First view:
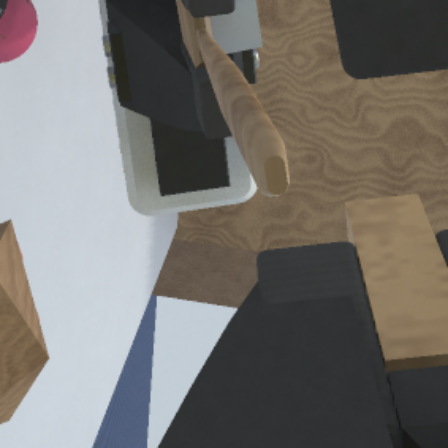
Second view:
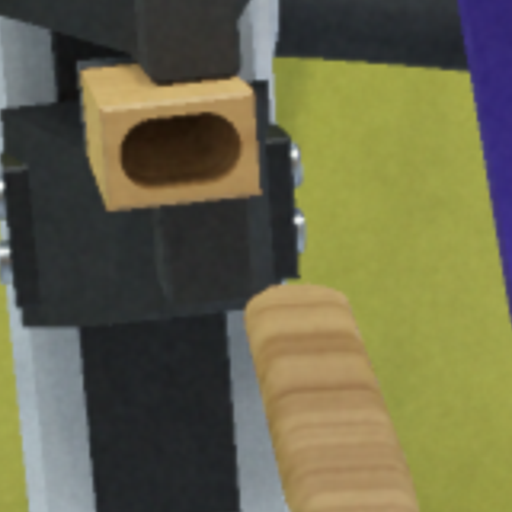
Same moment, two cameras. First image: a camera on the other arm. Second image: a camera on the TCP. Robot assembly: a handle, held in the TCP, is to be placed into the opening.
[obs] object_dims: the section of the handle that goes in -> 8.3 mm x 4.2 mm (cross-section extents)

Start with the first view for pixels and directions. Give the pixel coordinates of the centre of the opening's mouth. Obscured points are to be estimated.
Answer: (384, 245)

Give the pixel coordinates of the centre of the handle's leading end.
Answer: (276, 175)

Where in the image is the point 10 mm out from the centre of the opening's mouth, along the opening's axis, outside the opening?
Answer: (373, 211)

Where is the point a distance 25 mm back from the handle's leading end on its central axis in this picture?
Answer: (245, 119)

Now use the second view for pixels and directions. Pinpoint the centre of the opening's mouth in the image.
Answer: (180, 151)

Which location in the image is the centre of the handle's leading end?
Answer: (292, 300)

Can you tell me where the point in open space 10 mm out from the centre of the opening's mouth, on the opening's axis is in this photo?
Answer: (190, 166)

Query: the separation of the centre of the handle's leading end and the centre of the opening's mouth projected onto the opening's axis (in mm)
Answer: 7.1

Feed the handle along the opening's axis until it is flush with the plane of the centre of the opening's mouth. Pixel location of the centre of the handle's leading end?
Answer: (282, 285)

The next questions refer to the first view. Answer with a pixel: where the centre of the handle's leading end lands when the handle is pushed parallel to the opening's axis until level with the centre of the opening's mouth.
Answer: (278, 198)

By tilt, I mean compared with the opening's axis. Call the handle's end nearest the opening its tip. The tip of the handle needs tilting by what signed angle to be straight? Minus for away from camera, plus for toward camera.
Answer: -2°

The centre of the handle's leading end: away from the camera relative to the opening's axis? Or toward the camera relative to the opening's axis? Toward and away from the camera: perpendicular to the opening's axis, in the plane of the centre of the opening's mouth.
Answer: Toward

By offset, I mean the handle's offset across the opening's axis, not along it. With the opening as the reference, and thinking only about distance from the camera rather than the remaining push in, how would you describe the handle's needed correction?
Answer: Further from the camera

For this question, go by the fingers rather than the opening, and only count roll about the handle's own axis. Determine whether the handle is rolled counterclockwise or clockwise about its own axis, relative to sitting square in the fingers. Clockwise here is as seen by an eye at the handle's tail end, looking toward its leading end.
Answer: Clockwise

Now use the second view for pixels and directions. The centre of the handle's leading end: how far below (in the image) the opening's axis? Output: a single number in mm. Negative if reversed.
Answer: +10.7

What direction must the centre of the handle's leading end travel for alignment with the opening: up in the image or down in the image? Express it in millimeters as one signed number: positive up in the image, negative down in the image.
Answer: +10.7
